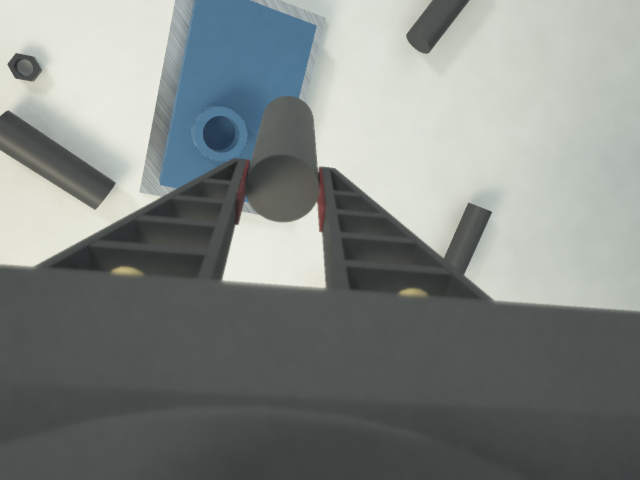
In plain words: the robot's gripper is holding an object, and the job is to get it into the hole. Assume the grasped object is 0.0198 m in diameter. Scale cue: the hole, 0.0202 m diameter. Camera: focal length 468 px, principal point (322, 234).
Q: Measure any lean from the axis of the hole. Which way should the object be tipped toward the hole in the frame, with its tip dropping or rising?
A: dropping

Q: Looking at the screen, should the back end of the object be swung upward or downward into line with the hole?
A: upward

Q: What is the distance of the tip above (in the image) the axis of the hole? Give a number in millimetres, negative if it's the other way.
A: +12.0

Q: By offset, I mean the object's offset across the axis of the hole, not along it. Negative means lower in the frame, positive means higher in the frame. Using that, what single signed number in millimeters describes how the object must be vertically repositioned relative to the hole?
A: -12.0 mm

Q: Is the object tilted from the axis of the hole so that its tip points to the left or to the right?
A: Right

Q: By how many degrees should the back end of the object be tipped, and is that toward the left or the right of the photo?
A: 18°, toward the right.
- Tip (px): (288, 121)
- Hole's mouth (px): (221, 134)
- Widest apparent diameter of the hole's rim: 37 px
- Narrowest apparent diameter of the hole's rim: 36 px
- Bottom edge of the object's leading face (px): (288, 146)
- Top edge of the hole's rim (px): (220, 115)
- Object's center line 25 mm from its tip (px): (286, 143)
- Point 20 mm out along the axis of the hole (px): (227, 137)
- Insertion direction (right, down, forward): [-0.35, -0.28, 0.90]

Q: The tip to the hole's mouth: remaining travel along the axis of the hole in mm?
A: Can't tell exactly when looking along the axis: about 74 to 102 mm. A look from the side would settle it.
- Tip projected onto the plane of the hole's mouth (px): (242, 111)
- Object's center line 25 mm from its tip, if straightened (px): (309, 126)
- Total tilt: 22 deg
